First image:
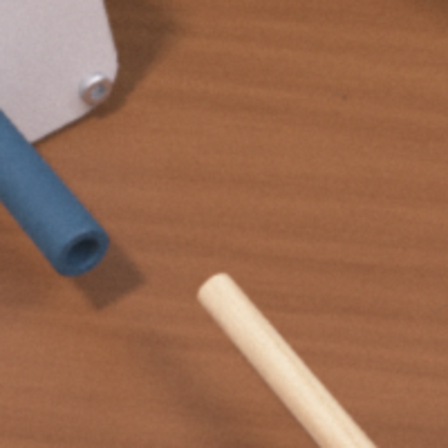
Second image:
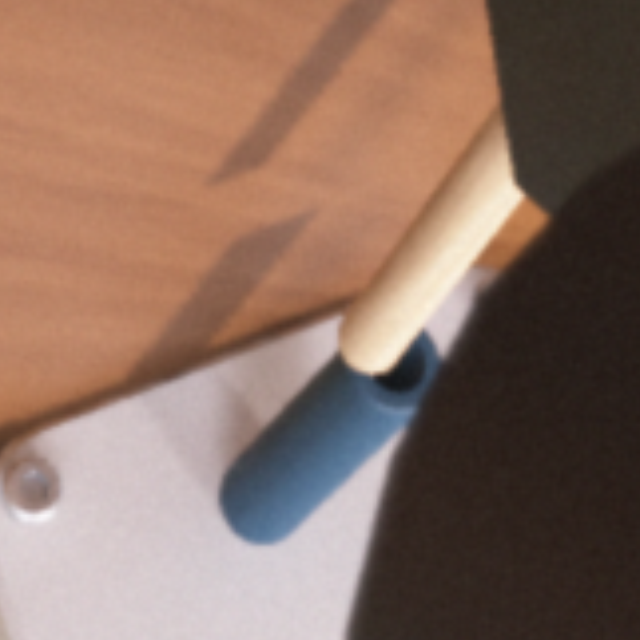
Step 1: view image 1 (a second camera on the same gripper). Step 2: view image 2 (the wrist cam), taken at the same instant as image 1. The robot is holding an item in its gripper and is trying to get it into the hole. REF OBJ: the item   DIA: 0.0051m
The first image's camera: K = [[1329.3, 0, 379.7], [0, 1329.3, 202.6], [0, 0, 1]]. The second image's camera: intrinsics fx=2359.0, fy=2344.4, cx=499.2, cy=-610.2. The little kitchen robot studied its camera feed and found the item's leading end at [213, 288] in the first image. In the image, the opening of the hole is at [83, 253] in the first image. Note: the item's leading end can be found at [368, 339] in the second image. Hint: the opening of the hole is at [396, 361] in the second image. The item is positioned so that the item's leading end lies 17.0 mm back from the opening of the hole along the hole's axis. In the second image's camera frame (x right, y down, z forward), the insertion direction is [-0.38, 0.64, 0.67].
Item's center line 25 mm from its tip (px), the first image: [327, 423]
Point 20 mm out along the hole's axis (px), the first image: [161, 348]
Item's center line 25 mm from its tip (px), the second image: [482, 187]
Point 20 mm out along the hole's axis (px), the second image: [486, 271]
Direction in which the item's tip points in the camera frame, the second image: [-0.35, 0.69, 0.64]
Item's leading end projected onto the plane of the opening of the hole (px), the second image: [296, 414]
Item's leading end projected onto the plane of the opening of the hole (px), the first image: [145, 212]
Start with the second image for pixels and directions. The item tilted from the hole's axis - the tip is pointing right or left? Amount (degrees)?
Right, 2°
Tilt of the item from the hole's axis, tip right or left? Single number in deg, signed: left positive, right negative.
-2
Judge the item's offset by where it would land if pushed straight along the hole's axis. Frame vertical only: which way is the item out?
Toward the bottom
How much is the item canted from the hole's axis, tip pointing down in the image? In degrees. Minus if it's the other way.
3
